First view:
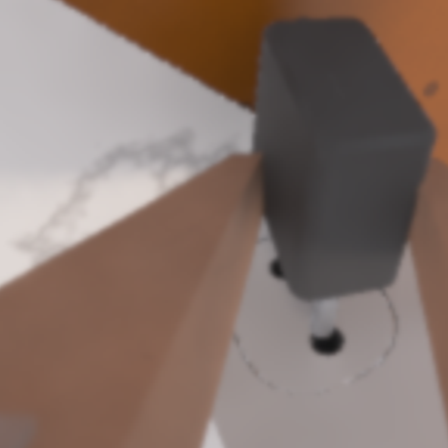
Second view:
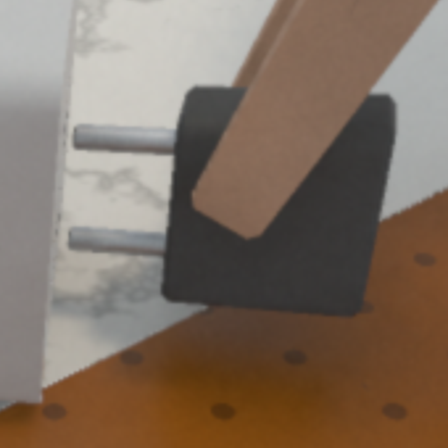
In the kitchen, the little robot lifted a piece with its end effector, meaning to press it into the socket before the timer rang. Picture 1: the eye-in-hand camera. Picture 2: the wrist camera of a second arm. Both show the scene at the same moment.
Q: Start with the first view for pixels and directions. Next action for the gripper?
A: Swing the piece's rear end 7° left, pivoting on its leading end. Roll it 9° counterclockwise, as seen from its rear end. Shift the piece 1.9 mm toward the camera. Then push it straight in.
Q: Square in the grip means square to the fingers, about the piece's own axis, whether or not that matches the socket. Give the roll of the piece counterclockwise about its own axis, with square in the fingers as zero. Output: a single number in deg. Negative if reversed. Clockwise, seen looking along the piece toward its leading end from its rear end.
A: 20
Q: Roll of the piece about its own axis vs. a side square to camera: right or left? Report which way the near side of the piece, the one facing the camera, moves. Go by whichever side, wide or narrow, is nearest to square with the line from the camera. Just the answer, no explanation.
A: right
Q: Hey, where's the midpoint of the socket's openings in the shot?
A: (304, 302)
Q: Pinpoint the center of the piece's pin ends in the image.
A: (305, 287)
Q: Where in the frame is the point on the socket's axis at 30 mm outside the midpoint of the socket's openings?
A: (303, 189)
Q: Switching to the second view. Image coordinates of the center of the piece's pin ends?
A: (71, 188)
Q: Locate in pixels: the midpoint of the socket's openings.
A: (61, 176)
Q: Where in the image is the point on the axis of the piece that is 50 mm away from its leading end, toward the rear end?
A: (366, 208)
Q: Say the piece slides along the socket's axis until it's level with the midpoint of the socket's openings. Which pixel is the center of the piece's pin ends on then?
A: (60, 188)
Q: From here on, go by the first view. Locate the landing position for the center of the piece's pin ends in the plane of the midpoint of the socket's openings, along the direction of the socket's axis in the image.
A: (306, 293)
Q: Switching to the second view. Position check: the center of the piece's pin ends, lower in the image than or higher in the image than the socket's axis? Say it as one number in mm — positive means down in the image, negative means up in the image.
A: 2.0
